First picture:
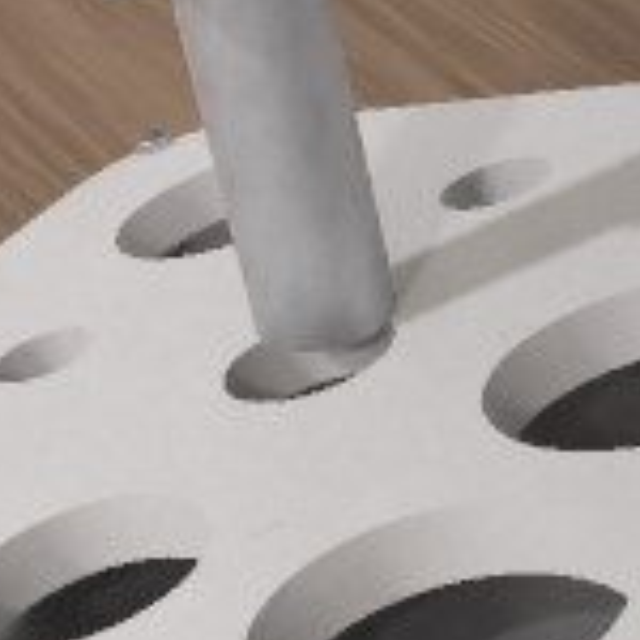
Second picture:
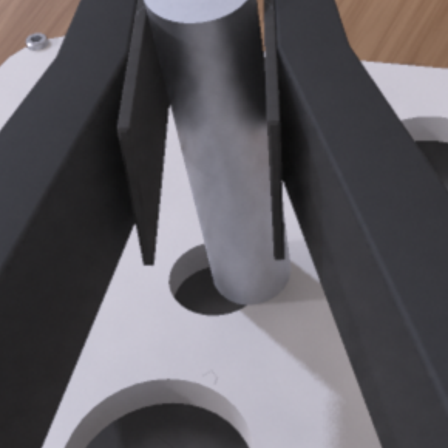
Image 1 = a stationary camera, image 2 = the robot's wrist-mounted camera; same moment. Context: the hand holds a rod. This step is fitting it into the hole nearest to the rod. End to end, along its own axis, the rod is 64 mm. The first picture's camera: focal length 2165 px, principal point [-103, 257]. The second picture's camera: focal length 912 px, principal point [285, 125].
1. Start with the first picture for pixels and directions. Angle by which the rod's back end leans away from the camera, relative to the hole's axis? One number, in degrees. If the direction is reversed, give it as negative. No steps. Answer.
-6.7
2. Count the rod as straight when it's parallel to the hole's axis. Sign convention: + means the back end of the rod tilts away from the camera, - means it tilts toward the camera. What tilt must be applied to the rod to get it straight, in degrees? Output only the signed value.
+6.7
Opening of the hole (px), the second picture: [216, 276]
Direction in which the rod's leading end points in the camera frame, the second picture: [0.07, 0.66, 0.75]
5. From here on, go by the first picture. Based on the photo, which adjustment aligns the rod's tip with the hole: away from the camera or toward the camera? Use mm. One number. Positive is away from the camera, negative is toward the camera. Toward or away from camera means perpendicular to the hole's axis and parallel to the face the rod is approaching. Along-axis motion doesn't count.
-5.4
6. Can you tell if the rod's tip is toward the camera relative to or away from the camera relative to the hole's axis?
Away
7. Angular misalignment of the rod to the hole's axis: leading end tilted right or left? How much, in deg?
Left, 5.7°
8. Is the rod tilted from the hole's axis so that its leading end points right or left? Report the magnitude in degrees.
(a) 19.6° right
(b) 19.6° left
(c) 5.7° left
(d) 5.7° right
c
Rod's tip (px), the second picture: [251, 270]
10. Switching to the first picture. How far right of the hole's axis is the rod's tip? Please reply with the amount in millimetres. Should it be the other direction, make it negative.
2.9
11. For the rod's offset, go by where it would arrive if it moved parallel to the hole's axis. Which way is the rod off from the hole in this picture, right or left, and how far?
Right, 2.9 mm
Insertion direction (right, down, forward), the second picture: [0.03, 0.76, 0.65]
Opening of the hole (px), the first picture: [308, 356]
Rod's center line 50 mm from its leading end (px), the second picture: [213, 64]
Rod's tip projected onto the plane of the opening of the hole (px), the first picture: [329, 324]
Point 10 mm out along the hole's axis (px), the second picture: [212, 237]
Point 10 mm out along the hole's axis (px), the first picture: [273, 261]
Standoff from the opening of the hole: 1.2 mm
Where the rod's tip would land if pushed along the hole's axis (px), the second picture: [252, 274]
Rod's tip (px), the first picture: [325, 314]
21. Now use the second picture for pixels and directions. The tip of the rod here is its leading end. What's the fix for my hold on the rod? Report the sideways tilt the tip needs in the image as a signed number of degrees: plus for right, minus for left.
-3.6°
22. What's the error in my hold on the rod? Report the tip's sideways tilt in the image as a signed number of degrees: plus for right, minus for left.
3.6°
